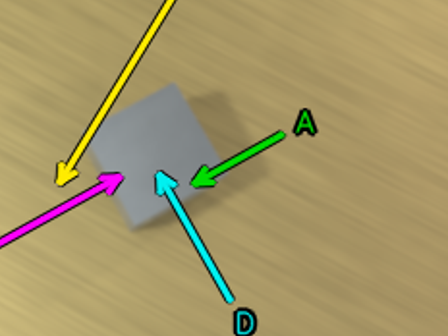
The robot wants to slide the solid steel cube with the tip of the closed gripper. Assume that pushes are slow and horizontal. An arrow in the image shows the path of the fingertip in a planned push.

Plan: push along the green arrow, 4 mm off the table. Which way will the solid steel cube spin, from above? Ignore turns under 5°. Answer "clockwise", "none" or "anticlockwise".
clockwise

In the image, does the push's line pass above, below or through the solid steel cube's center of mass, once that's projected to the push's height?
Below it

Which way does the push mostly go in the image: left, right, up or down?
left

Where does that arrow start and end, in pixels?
From [281, 134] to [195, 183]
